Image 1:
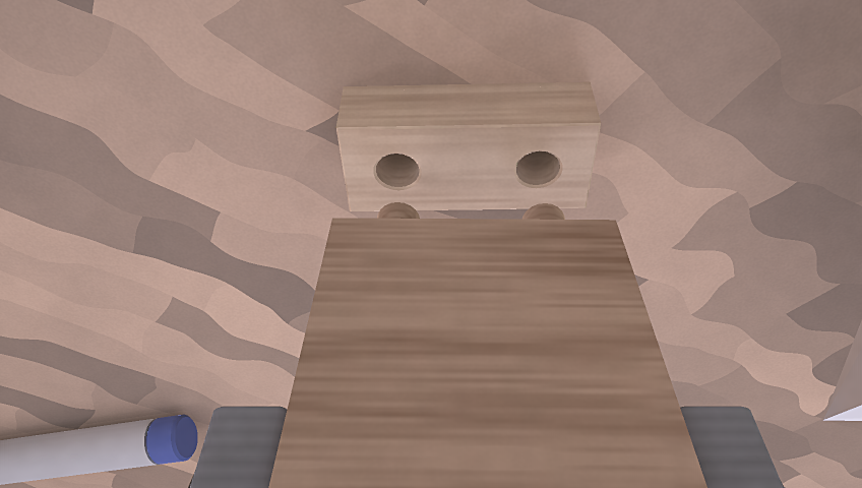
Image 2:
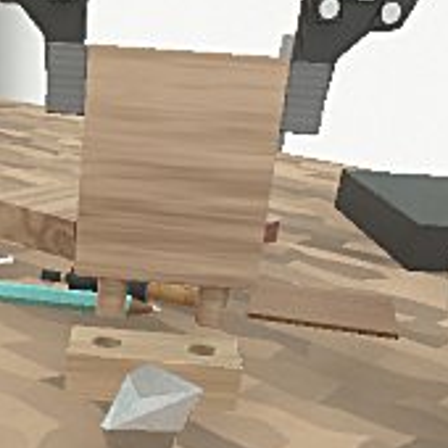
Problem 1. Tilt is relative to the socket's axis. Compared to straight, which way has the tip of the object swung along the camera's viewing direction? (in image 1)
Away from the camera
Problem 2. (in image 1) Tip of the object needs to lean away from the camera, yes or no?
No
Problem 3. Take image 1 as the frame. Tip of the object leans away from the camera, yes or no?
Yes
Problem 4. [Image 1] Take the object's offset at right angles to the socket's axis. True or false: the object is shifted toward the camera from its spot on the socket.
False
